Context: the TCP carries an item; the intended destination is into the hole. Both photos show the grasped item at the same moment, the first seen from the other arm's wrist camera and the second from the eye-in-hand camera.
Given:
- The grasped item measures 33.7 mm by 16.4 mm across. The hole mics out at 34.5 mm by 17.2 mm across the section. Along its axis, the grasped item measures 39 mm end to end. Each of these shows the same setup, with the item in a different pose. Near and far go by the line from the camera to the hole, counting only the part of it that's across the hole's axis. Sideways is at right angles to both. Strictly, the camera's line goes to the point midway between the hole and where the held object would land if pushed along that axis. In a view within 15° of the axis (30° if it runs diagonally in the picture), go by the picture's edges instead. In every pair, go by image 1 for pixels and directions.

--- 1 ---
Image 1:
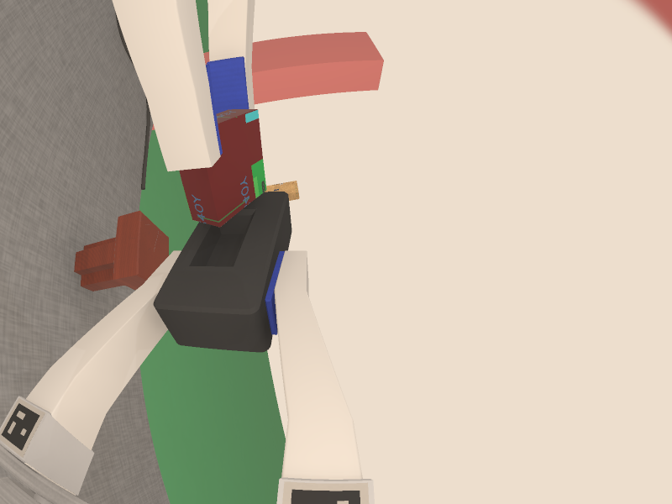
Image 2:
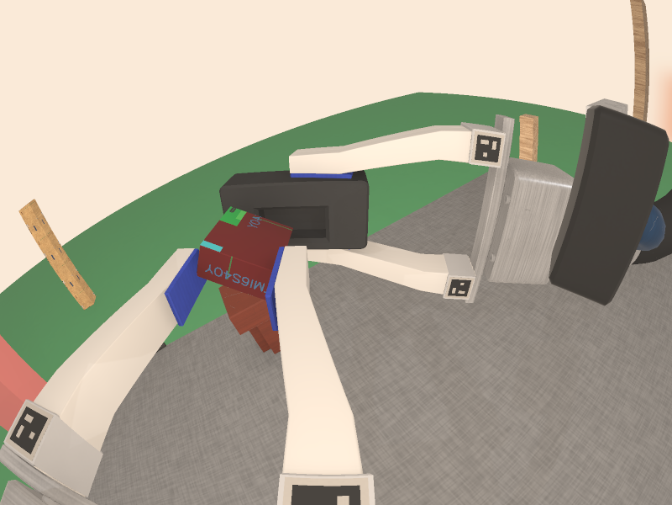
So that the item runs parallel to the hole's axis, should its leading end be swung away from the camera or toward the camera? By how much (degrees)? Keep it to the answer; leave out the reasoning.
1 degree away
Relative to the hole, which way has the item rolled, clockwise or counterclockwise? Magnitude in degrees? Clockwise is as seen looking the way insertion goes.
22 degrees clockwise
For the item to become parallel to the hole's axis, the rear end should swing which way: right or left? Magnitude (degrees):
0 degrees
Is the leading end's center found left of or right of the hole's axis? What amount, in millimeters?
6.9 mm right
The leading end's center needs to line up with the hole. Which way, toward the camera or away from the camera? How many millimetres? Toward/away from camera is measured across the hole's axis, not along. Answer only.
15.9 mm toward
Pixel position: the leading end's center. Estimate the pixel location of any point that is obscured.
(230, 204)

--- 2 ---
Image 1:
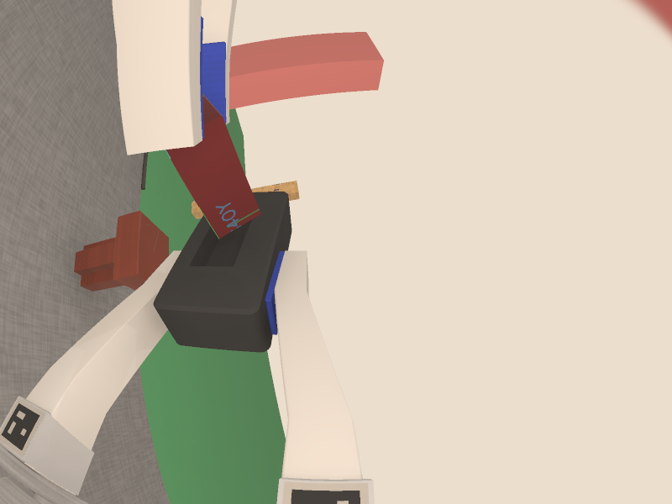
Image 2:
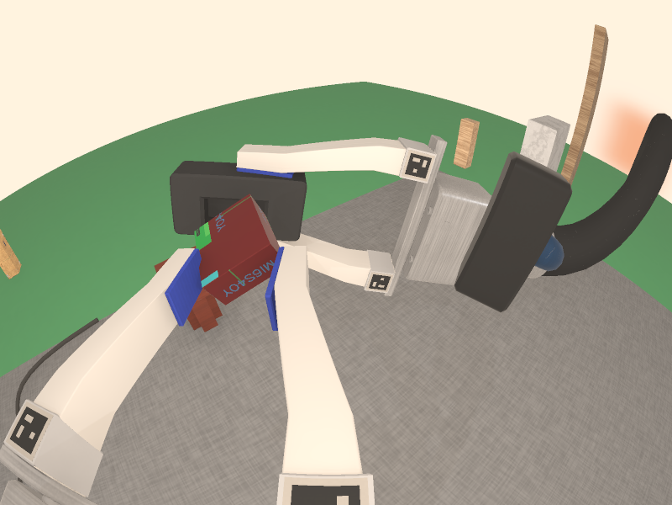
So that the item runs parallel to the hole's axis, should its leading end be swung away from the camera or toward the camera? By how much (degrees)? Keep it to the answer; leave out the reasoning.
14 degrees toward
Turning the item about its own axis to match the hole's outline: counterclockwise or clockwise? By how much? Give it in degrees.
34 degrees clockwise
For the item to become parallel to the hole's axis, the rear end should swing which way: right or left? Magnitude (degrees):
12 degrees right
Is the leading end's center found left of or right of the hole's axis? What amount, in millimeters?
4.3 mm right
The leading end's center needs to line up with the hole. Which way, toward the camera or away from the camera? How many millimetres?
2.5 mm away
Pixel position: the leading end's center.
(224, 199)

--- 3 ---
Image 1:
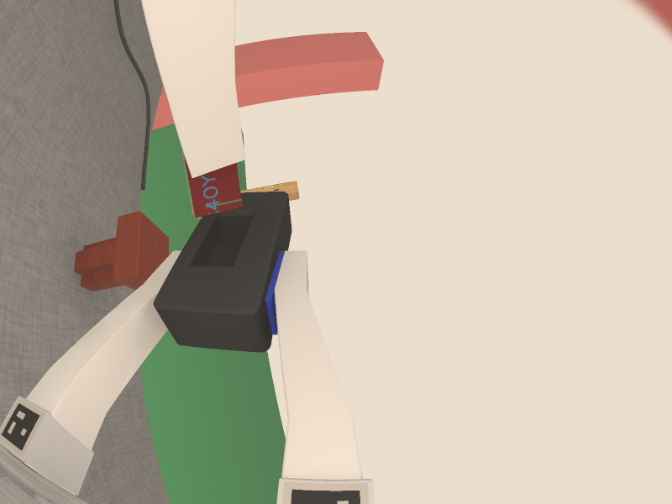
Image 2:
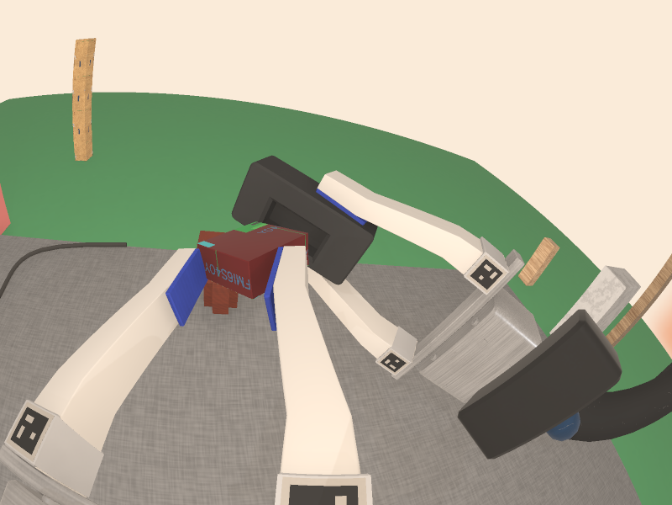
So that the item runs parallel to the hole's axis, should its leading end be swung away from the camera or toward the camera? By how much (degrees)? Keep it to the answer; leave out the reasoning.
17 degrees away
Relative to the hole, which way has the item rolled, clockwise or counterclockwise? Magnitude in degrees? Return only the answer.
30 degrees counterclockwise
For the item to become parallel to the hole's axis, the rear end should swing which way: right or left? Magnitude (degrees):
4 degrees left
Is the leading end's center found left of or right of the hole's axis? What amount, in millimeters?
0.4 mm left
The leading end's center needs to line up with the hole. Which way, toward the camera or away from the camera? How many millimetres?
0.1 mm away
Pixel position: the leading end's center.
(212, 204)

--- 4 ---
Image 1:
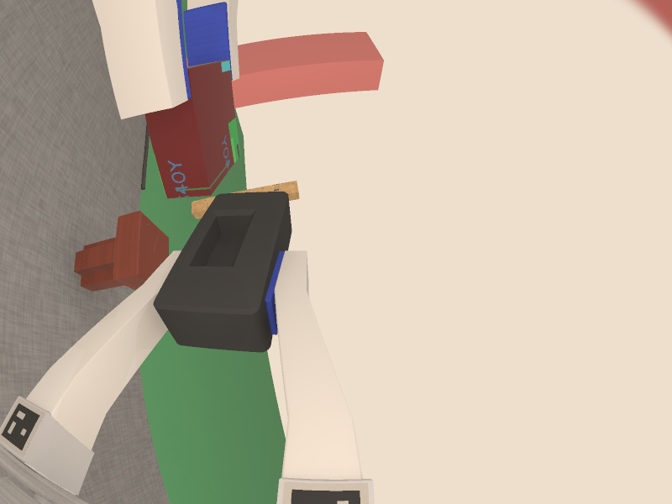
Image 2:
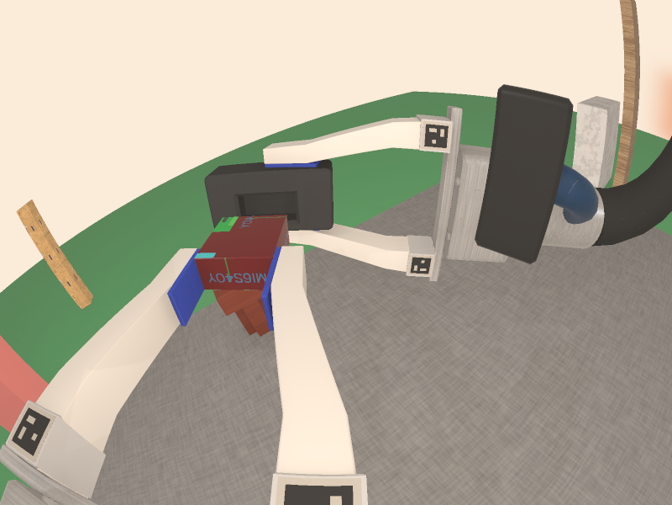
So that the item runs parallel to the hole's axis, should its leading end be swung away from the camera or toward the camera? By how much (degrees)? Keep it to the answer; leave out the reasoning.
0 degrees
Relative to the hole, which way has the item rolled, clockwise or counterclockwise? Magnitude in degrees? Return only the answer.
0 degrees
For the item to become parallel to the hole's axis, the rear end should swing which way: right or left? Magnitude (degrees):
0 degrees
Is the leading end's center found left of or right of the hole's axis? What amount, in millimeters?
0.0 mm
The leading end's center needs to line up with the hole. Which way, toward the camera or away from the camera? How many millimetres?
0.0 mm
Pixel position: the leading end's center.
(207, 174)

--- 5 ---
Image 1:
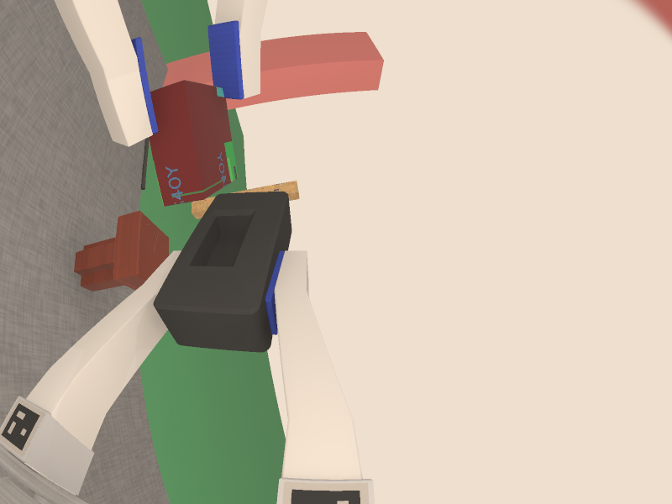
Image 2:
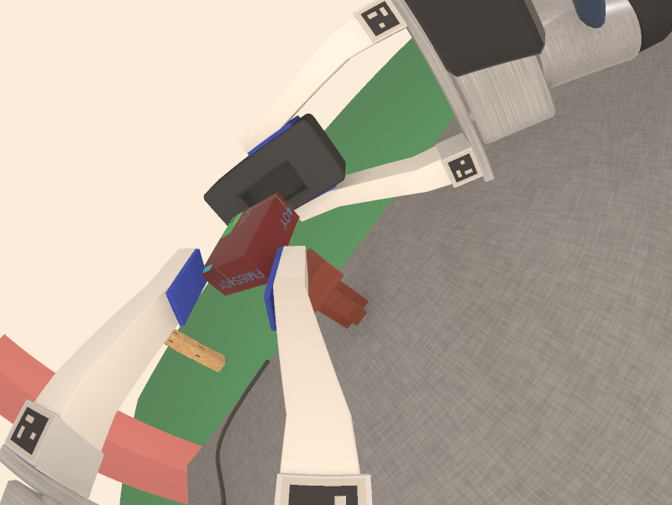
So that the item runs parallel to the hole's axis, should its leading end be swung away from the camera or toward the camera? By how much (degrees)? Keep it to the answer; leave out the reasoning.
15 degrees away
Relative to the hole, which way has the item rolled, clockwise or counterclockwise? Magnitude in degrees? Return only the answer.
0 degrees
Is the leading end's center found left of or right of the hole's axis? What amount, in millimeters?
2.3 mm left
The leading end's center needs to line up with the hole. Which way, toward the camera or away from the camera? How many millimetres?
2.6 mm toward
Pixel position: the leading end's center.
(204, 190)

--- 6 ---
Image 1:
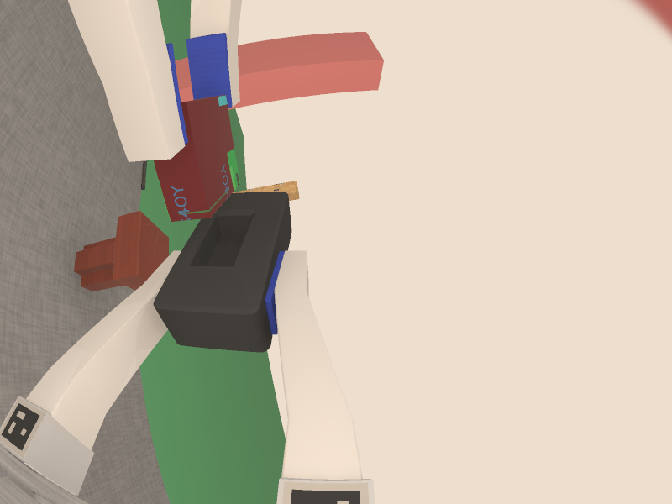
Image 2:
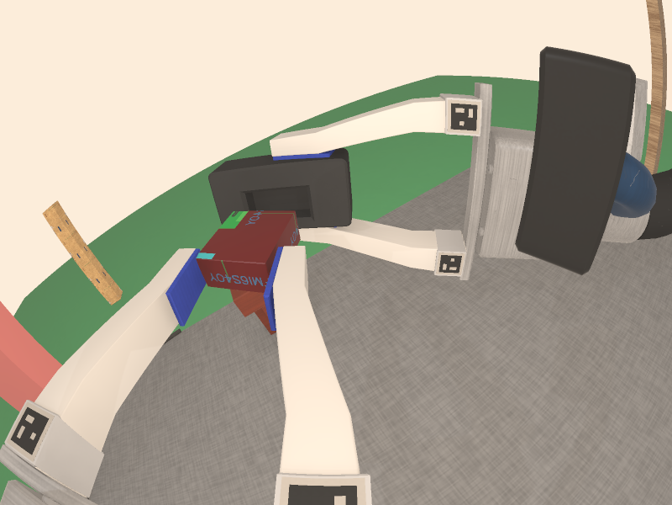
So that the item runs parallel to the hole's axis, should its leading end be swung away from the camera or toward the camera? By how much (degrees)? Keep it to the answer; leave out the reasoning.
8 degrees away
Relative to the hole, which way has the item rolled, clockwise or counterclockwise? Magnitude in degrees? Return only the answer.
1 degree clockwise
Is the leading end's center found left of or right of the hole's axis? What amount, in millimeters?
1.7 mm left
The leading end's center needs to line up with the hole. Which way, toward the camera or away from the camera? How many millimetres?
3.6 mm toward
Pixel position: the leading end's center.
(208, 201)
